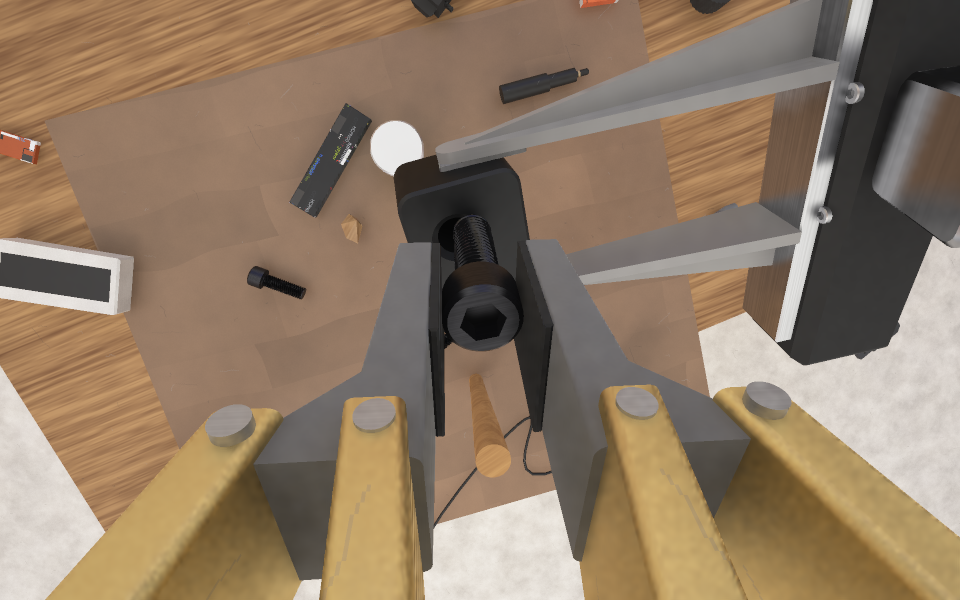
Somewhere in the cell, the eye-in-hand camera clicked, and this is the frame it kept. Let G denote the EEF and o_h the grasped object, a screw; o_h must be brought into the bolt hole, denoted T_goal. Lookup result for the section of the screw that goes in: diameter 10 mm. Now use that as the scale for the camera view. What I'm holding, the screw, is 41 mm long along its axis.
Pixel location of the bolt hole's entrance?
(458, 238)

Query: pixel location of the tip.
(472, 231)

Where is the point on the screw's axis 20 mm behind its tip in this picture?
(476, 269)

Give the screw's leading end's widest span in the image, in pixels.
37

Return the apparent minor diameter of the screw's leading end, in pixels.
34

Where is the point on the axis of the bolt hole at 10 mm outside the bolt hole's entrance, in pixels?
(464, 255)

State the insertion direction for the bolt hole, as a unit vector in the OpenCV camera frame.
[-0.19, -0.54, 0.82]

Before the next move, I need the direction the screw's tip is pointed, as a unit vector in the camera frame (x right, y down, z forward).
[-0.07, -0.54, 0.84]

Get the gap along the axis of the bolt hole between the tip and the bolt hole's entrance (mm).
3

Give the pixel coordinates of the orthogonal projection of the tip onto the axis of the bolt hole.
(459, 242)

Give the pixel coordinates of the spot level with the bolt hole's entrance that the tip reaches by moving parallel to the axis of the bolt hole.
(470, 227)

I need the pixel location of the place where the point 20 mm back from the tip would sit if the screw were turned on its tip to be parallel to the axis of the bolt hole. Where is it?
(488, 269)

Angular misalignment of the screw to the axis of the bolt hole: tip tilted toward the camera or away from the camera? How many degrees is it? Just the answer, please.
3° away

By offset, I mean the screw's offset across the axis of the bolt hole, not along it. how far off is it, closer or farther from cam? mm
closer, 2 mm
